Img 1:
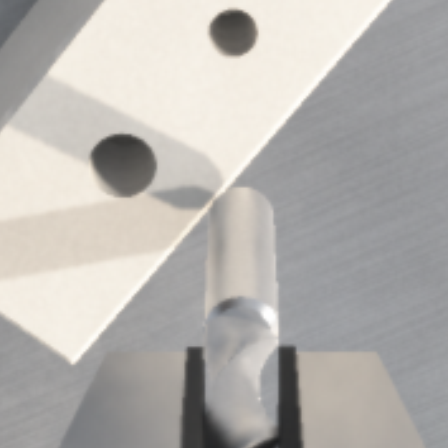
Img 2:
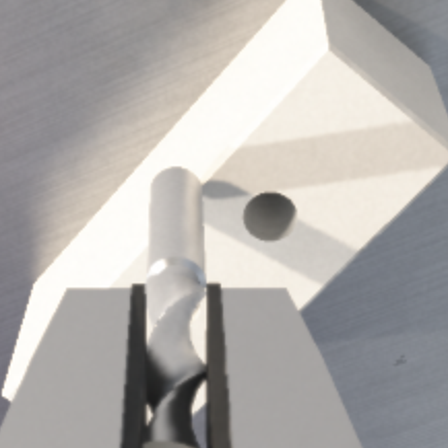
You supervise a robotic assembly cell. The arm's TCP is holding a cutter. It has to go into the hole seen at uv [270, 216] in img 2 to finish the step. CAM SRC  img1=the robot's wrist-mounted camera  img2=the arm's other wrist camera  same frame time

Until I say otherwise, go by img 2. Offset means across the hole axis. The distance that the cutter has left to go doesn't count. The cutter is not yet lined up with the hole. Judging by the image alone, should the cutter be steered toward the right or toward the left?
Toward the right

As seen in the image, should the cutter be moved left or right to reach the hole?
Right

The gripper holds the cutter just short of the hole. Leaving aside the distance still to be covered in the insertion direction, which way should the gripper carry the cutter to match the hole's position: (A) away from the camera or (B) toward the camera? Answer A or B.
A

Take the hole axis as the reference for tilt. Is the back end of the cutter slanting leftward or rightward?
It slants rightward.
